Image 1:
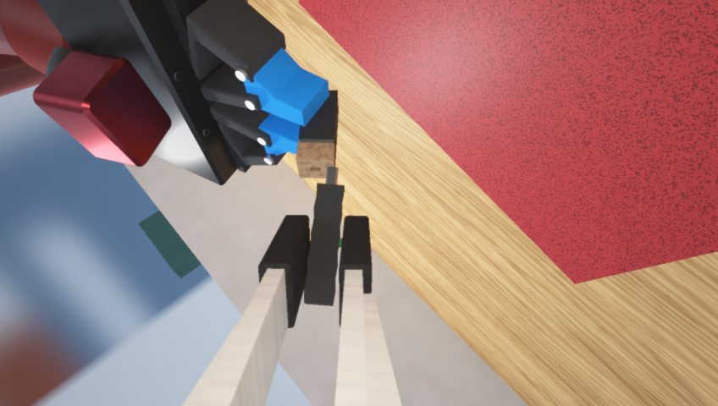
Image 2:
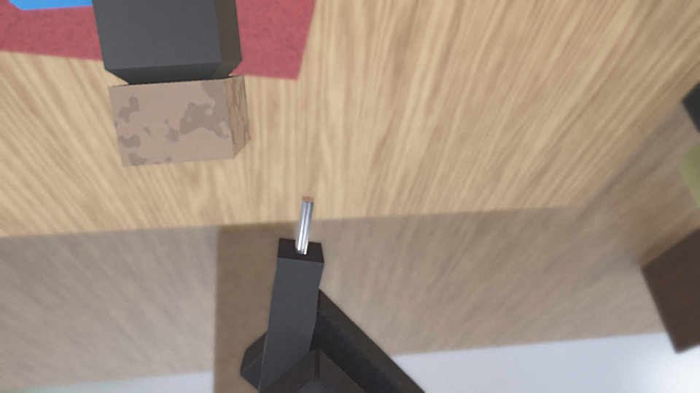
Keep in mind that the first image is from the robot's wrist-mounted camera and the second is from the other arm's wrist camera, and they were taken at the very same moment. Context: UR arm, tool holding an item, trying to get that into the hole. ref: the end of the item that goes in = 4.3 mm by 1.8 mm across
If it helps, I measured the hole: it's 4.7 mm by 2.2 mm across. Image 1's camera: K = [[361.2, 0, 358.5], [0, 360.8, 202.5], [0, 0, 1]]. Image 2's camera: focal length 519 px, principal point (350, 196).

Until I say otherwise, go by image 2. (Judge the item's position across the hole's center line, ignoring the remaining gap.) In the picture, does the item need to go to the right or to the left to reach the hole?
It needs to go to the left.
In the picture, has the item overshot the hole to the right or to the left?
It has overshot to the right.
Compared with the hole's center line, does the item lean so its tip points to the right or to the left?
Right
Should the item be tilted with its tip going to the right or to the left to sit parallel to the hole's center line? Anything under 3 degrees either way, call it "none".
Left
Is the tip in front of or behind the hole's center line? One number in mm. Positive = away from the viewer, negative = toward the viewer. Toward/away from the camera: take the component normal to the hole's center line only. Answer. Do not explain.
6.1
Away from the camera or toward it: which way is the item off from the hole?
away
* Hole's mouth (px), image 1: (315, 169)
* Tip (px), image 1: (332, 167)
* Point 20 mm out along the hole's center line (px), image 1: (312, 210)
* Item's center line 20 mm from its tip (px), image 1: (327, 219)
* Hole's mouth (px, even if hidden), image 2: (194, 151)
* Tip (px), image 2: (308, 199)
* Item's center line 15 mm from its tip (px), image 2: (294, 293)
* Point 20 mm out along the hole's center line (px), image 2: (214, 294)
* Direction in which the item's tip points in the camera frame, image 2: [0.16, -0.97, -0.19]
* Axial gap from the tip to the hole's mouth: 9.7 mm
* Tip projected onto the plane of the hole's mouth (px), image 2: (302, 134)
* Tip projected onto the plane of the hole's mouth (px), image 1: (334, 147)
